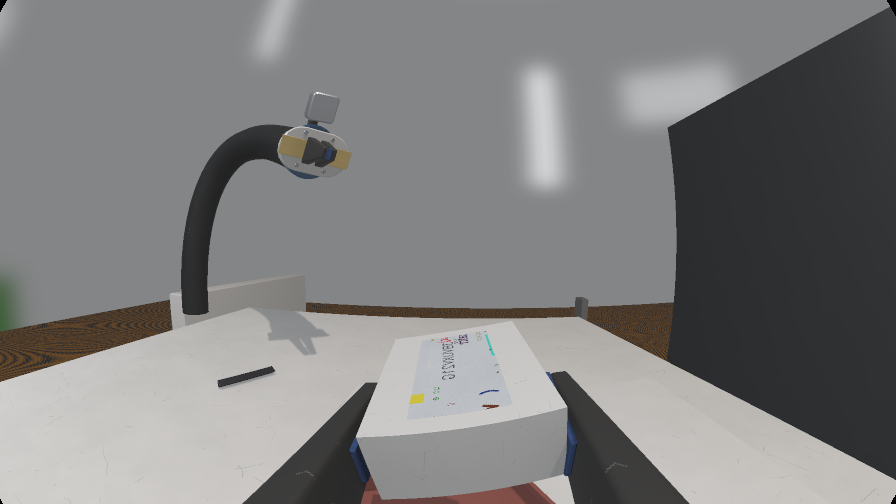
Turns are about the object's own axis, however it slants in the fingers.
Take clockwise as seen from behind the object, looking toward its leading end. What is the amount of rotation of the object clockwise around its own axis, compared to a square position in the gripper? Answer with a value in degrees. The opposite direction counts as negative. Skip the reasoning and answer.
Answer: -4
